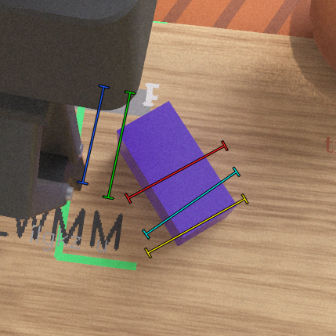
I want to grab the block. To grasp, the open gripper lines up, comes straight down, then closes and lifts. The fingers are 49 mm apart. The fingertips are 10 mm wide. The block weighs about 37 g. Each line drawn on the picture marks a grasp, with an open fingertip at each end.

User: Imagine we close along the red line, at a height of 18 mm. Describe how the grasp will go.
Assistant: It's held firmly, and lifts cleanly.
